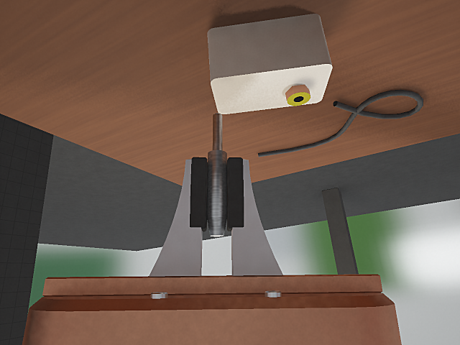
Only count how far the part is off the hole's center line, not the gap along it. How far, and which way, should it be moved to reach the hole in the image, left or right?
35.6 mm right
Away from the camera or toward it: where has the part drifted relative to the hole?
Toward it
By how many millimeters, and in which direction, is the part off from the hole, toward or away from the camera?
8.9 mm toward the camera
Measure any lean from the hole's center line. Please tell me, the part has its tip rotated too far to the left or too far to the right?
Too far to the right.
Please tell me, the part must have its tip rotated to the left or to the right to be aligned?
To the left.
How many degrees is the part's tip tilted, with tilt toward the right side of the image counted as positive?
4°
